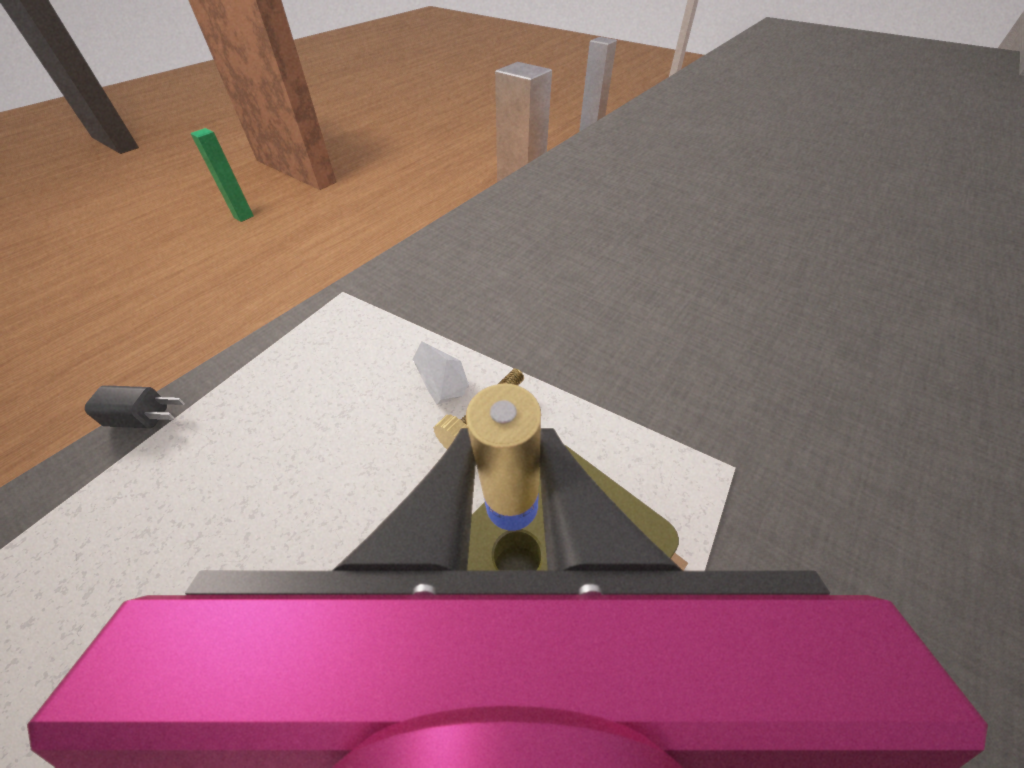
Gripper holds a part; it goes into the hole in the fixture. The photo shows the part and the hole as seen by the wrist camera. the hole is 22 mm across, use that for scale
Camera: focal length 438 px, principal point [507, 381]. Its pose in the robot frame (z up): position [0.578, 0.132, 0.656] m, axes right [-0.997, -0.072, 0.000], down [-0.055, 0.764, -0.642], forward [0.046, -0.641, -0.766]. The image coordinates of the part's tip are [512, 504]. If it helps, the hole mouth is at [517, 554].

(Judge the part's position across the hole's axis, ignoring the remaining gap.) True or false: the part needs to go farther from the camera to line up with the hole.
False
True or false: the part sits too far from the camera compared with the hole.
True
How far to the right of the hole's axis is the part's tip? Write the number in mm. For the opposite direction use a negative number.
-3.1
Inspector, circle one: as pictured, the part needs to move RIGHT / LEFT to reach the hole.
Right
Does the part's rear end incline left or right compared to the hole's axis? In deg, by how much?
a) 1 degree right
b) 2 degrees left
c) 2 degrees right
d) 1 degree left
b
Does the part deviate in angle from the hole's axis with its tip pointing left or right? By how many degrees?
Right, 2 degrees
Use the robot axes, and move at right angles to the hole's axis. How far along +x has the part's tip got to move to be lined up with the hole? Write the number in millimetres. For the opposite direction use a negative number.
-3.3
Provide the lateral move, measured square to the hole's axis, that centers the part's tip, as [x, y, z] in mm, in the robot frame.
[-3.3, 6.9, 0.0]
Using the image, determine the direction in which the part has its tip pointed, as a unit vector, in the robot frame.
[-0.04, -0.07, -1.00]
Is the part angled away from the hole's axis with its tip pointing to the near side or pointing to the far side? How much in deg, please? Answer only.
Far side, 4 degrees
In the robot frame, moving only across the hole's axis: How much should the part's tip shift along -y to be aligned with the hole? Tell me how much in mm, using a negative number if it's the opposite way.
-6.9
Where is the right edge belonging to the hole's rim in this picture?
[541, 555]
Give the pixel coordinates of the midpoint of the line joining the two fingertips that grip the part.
[507, 436]
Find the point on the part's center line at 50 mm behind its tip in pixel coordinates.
[506, 447]
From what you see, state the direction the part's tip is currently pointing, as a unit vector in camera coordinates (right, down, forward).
[0.04, 0.59, 0.81]
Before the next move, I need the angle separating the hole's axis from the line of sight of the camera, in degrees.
18 degrees
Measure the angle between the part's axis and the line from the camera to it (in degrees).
21 degrees
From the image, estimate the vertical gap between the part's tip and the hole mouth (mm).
37.6 mm
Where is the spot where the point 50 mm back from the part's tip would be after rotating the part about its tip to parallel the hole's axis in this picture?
[513, 438]
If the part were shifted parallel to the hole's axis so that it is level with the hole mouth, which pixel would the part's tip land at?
[511, 538]
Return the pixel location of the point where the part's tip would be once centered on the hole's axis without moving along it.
[519, 521]
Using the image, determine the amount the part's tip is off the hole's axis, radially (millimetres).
7.6 mm
